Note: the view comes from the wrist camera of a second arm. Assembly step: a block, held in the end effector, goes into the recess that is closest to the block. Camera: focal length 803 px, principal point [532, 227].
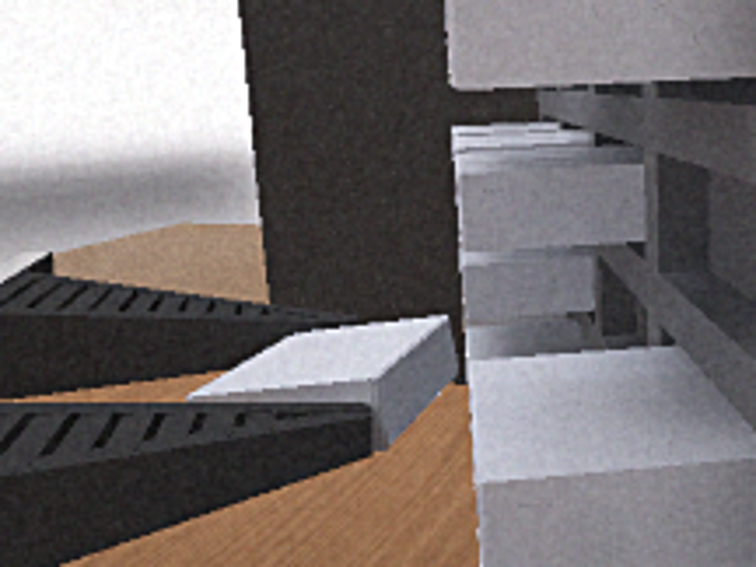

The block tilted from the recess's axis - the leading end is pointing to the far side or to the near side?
Near side

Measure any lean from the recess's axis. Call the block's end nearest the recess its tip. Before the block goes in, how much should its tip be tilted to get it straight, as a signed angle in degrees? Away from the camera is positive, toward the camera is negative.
+21.4°

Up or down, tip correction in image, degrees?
Down 1.6°

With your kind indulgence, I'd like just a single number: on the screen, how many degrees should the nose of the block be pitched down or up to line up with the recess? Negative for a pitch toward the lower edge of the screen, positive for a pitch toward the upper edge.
-1.6°

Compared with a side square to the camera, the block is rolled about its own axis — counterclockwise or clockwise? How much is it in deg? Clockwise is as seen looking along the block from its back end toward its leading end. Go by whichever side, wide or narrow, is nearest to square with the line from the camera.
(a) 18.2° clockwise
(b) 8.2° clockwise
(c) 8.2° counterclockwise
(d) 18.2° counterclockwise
a

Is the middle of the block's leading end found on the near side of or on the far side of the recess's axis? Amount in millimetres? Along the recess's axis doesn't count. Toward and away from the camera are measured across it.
Unclear from this view: somewhere between 1.0 mm to the near side and 11.0 mm to the far side. I'd look again from closer, or from another side.
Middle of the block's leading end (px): [422, 375]
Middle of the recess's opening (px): [620, 324]
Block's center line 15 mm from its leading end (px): [329, 384]
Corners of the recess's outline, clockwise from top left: [598, 254], [646, 308], [648, 415], [601, 336]
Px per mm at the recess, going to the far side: 1.3
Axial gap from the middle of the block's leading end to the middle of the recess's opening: 29.0 mm
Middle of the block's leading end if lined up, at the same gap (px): [419, 339]
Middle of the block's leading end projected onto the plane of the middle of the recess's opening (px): [622, 360]
